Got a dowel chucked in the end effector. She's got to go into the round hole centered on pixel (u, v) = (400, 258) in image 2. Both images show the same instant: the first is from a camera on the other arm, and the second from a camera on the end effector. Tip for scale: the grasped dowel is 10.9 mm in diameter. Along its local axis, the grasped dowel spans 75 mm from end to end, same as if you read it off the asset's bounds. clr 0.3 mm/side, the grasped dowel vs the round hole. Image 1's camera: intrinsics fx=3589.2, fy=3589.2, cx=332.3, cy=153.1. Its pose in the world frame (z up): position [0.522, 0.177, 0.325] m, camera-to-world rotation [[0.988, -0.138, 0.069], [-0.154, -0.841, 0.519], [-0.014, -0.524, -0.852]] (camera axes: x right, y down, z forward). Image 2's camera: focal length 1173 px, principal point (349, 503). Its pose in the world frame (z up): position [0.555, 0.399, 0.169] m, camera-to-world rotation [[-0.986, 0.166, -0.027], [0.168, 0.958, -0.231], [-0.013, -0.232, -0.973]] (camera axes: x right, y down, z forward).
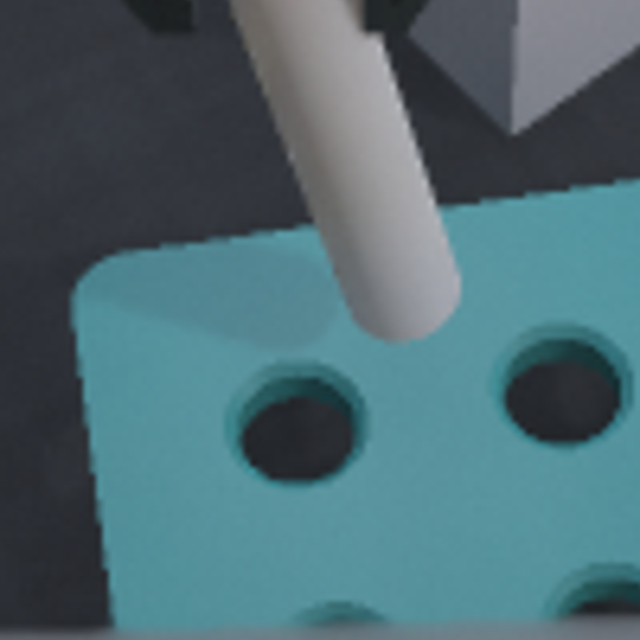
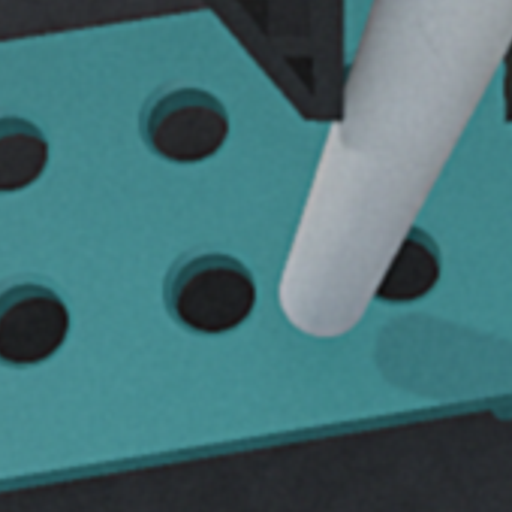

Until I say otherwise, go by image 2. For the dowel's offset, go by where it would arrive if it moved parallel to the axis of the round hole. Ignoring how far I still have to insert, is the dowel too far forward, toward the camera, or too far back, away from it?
It's too far forward.

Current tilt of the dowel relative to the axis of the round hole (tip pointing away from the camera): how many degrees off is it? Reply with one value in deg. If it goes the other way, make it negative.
2

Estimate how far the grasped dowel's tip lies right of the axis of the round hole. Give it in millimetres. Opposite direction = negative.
-10.2

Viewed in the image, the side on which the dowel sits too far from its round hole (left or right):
Left

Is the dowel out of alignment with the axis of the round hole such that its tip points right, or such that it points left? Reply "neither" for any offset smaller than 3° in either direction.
Left

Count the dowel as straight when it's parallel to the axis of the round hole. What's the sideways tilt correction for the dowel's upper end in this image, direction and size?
Left, 11°
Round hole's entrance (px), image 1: (296, 424)
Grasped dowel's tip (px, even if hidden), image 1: (404, 295)
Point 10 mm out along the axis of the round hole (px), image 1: (294, 374)
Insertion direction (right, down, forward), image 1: [0.01, 0.52, 0.85]
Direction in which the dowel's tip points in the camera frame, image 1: [0.20, 0.55, 0.81]
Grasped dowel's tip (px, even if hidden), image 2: (322, 296)
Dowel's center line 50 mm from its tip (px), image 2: (413, 85)
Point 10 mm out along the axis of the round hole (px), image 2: (402, 224)
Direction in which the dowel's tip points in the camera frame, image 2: [-0.18, 0.19, 0.97]
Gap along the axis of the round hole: 8.6 mm
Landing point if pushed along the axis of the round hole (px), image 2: (324, 322)
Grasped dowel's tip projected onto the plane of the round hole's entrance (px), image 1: (404, 339)

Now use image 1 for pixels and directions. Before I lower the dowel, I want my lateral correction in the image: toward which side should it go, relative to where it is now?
The left.

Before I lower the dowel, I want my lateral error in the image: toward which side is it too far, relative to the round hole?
The right.
